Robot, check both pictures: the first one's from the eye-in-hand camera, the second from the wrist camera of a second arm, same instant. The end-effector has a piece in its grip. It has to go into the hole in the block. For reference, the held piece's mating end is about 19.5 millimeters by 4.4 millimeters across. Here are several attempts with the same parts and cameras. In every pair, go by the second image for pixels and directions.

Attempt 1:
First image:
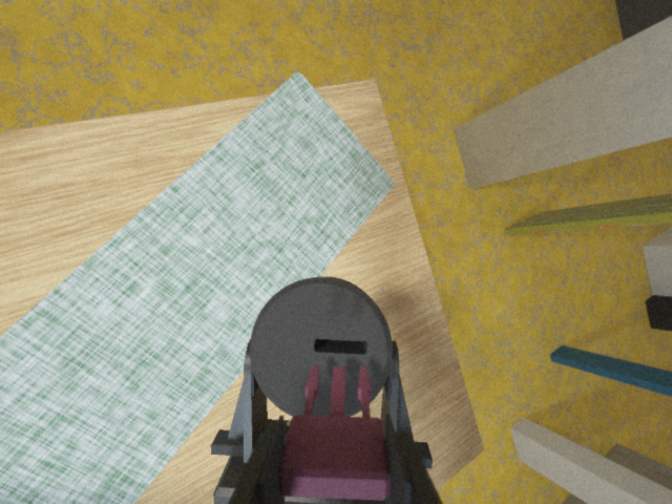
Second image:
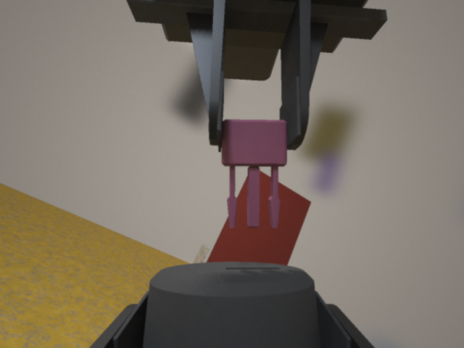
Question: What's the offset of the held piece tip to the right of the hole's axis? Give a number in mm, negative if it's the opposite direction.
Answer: 0
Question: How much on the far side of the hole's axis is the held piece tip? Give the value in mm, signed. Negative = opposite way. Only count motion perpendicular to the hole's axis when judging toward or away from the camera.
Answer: -5
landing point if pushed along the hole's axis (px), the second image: [254, 270]
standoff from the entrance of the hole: 15 mm

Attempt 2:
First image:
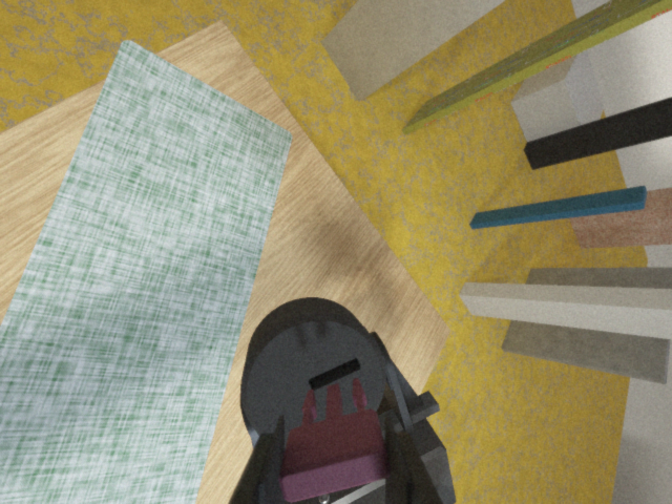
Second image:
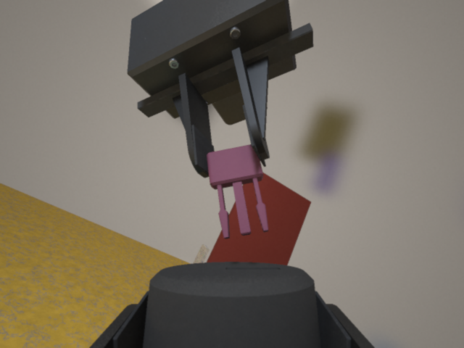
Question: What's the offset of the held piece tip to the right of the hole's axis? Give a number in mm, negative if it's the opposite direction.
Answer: -2
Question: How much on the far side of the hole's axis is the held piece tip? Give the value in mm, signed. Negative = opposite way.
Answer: 1
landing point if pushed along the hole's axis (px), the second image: [246, 267]
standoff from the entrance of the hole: 12 mm
